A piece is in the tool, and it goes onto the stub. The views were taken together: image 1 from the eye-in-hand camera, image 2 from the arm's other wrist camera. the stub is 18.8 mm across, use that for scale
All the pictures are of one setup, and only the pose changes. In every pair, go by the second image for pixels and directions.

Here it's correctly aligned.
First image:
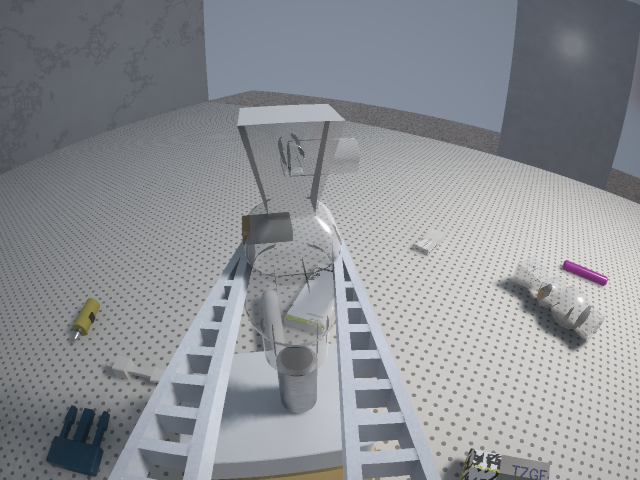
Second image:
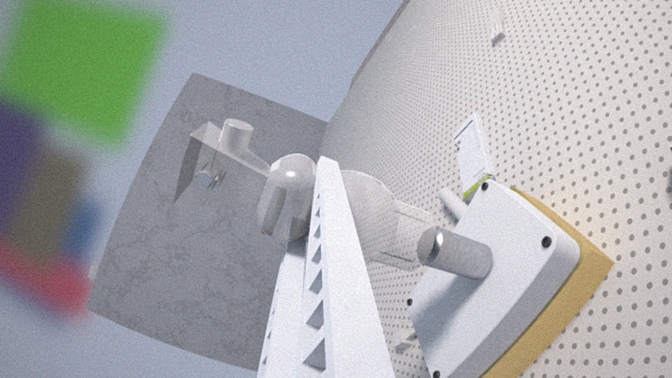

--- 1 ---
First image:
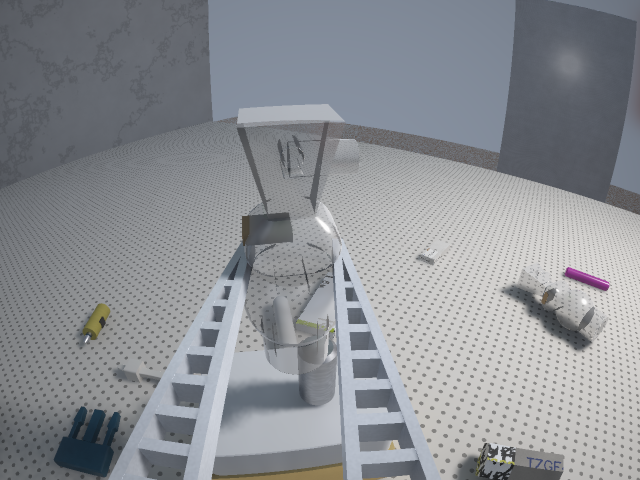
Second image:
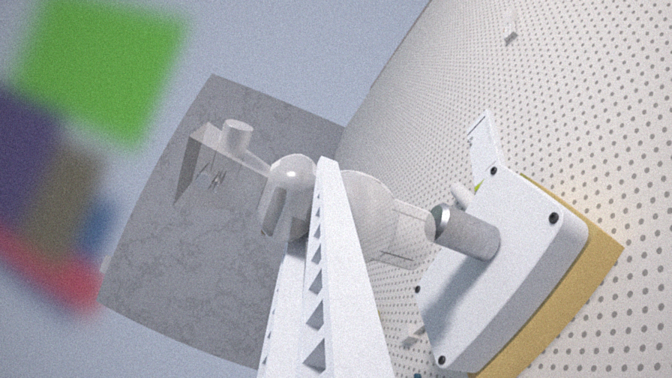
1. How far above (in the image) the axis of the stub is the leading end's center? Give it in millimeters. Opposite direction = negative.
-11.0

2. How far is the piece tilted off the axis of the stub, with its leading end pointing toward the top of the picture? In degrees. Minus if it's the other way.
2

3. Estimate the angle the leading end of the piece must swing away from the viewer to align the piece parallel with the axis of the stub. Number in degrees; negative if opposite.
-4

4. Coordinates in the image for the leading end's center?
(416, 240)

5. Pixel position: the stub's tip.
(433, 220)

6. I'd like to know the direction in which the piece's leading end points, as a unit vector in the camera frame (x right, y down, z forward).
[0.91, 0.33, 0.24]
